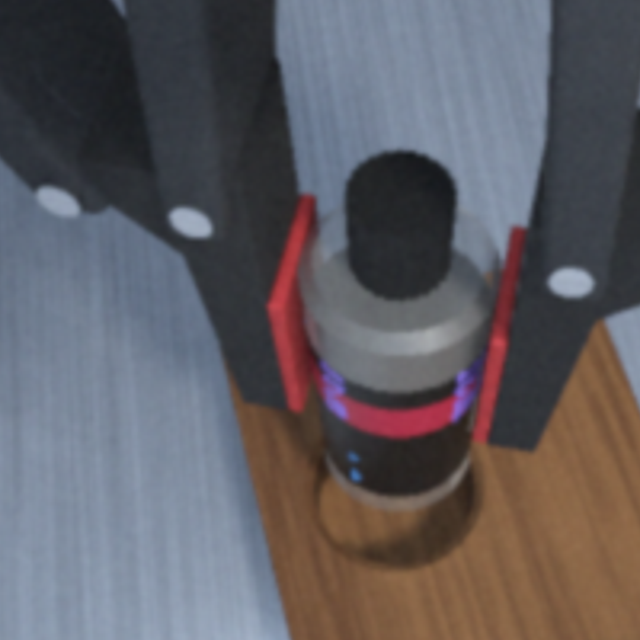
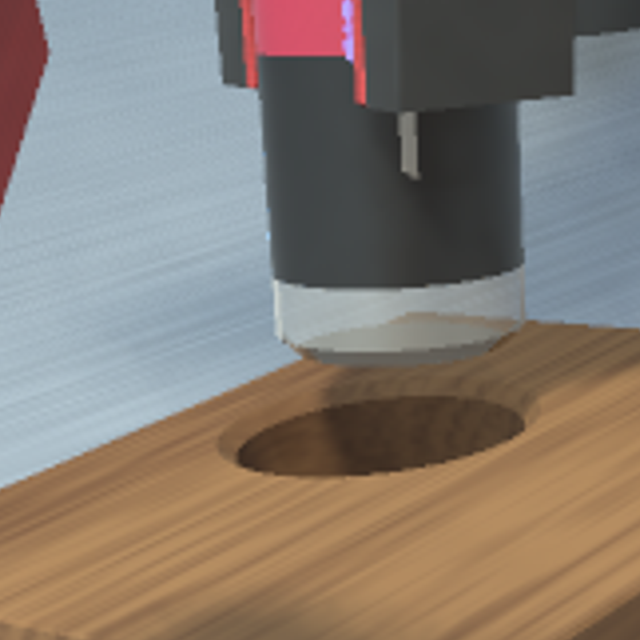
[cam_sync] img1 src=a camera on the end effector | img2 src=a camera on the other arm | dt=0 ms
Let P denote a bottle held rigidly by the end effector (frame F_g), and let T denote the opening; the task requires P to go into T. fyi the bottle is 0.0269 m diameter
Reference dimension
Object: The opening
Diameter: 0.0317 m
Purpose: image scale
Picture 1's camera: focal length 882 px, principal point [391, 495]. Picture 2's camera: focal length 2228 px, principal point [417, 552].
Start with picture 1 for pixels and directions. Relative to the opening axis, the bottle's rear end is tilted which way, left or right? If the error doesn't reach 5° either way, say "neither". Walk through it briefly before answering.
Bottom at [397, 449]
50 mm back along its center line: [399, 285]
If it were straight, that would be at [403, 311]
The difference has a component of 4.9 px left
At about 7.41 px/mm, that's 4.9 / 7.41 = 0.7 mm
Its rear end leans asin(0.7 / 50) = 1° that way, so its bottom points right
=> neither
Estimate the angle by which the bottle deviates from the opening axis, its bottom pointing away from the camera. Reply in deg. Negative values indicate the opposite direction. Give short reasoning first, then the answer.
Bottom at [397, 449]
50 mm back along its center line: [399, 285]
If it were straight, that would be at [403, 311]
The difference has a component of 26.2 px away from the camera
At about 6.48 px/mm, that's 26.2 / 6.48 = 4.0 mm
Its rear end leans asin(4.0 / 50) = 5° that way, so its bottom points towards the camera
=> -5
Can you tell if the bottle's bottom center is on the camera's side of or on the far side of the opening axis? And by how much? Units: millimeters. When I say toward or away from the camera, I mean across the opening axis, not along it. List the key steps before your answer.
Picture 1: bottom at [397, 449], opening at [394, 483]
Picture 2: bottom at [402, 343], opening at [378, 423]
Let g be the gap along the axis, d the offset away from picture 1's camera, and s the offset to the right in picture 1
s ≈ 0.3 mm
In picture 1 it looks 6.5 mm out along the axis: 0.33 g + 0.94 d = 6.5
In picture 2 it looks 8.2 mm out along the axis: 0.96 g + 0.15 d - 0.24 s = 8.2
Solving: g = 8.0 mm, d = 4.1 mm
=> far side, 4.1 mm
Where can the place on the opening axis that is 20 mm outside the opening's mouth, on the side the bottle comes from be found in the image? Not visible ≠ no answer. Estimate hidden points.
[396, 445]
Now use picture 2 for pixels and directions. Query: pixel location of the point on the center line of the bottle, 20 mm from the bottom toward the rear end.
[392, 156]
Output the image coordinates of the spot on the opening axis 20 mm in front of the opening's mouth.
[356, 241]
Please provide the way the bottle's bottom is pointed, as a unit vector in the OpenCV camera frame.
[0.05, 0.96, 0.29]
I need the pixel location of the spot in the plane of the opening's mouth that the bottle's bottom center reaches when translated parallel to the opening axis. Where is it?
[410, 414]
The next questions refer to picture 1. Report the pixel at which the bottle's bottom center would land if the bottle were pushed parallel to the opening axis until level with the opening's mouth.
[396, 464]
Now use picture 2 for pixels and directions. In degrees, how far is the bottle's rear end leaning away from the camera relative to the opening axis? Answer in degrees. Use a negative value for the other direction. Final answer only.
+3
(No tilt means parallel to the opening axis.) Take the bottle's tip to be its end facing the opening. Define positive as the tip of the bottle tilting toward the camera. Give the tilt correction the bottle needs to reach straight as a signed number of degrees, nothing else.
-3
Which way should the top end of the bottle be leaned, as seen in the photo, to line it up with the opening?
Left
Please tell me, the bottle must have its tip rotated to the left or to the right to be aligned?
To the right.
